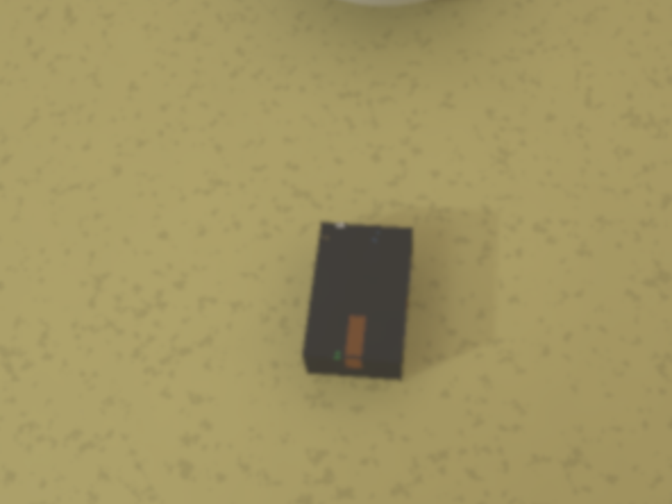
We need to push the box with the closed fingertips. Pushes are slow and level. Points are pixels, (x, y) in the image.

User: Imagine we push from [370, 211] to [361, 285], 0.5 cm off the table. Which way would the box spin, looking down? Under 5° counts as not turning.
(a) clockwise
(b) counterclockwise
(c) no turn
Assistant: c
